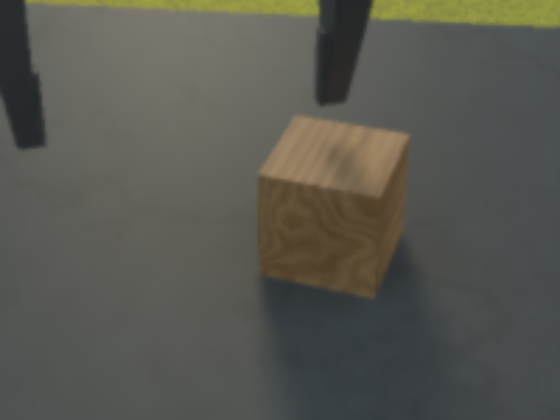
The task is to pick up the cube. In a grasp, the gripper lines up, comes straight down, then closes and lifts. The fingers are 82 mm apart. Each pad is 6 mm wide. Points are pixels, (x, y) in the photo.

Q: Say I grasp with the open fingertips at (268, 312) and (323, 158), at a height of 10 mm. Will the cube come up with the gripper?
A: Yes.
